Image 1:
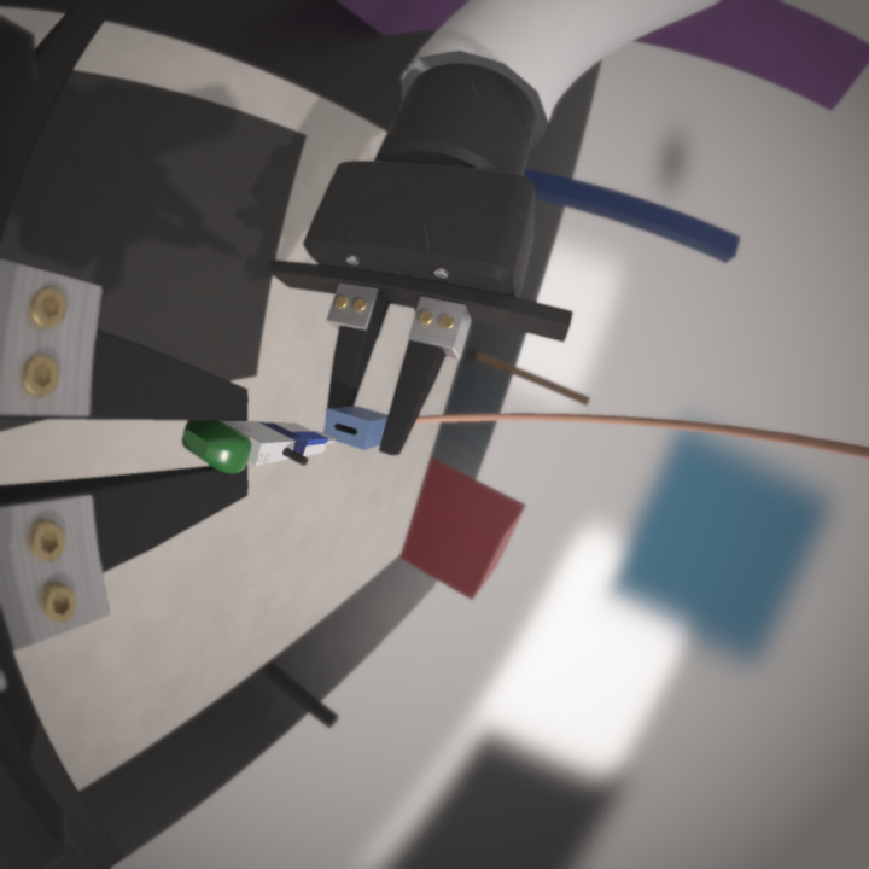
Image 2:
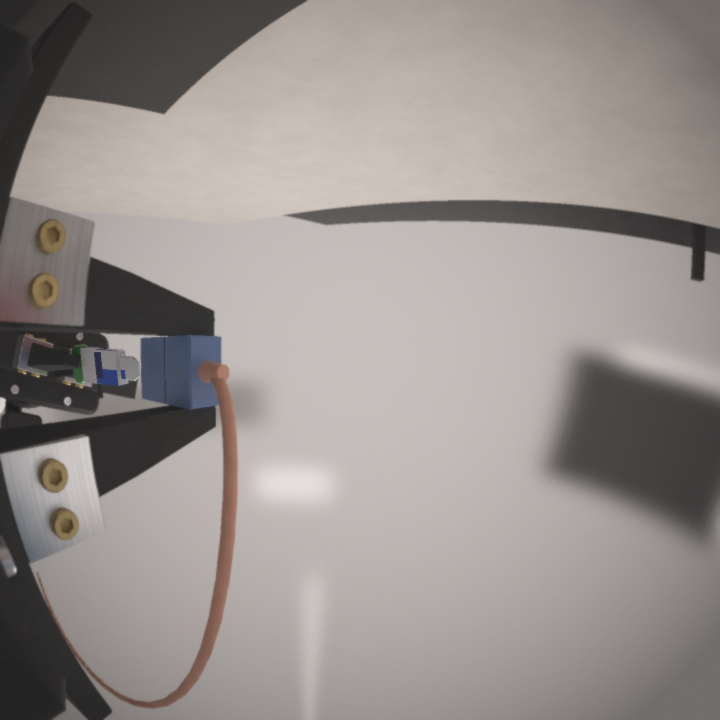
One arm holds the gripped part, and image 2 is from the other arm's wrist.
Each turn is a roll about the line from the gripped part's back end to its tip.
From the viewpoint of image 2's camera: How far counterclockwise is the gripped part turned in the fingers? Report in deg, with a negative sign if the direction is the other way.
21
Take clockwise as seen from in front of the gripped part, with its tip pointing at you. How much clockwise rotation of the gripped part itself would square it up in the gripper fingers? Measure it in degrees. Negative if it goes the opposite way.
21
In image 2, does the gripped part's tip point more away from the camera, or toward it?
Toward
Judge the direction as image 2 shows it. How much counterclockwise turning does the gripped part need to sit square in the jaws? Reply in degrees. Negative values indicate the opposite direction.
-21
